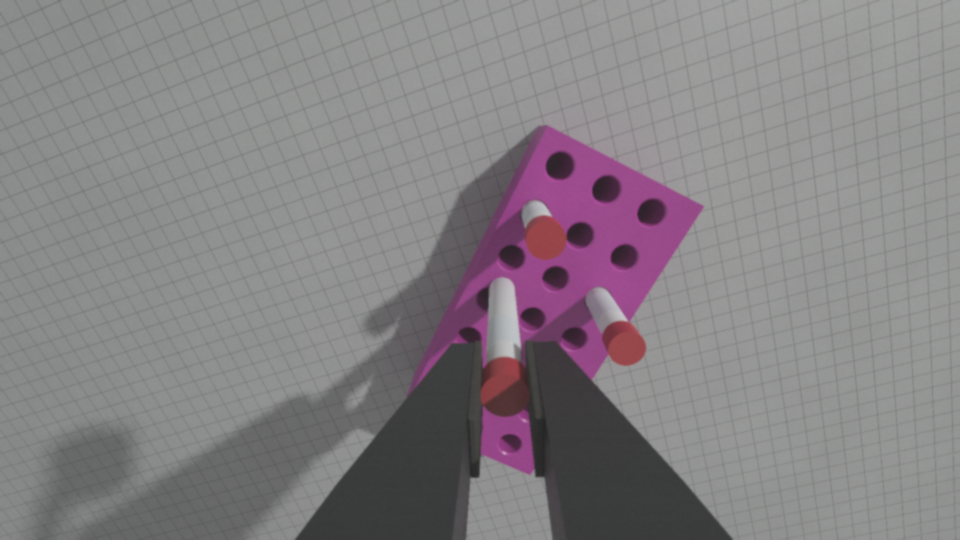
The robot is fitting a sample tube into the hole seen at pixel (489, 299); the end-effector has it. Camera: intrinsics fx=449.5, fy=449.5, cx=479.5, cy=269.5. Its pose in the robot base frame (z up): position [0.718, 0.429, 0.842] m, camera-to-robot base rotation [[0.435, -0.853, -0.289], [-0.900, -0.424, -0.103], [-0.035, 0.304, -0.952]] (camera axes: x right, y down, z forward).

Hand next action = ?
Shift the sample tube 5.2 mm to the left and 5.5 mm further from the camera. Then guide it straight in.

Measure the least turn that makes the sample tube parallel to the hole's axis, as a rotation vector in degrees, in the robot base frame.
[0, 0, 0]

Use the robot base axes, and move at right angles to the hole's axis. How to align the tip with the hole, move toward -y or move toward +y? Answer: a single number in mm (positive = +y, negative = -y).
2.3

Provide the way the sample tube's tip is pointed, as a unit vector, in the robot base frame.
[0.00, 0.00, -1.00]

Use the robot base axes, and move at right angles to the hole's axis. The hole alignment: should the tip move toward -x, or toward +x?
-x

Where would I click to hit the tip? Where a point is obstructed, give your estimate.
[502, 288]

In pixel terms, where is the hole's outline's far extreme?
[489, 311]

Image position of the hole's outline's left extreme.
[476, 299]

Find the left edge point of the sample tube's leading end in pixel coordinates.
[490, 288]

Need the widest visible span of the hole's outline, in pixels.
26 px

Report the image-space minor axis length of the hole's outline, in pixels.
24 px

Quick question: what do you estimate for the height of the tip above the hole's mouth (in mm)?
1.0 mm

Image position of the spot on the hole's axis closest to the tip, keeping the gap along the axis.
[489, 300]

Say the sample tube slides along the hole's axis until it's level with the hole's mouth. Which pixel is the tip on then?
[501, 287]
